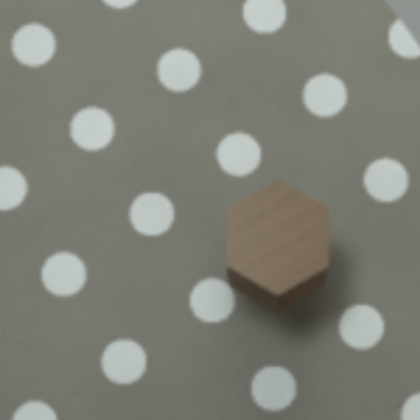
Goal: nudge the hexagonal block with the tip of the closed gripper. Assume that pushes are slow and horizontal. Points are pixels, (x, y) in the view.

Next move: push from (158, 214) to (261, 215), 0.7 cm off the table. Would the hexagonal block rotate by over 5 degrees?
Yes.
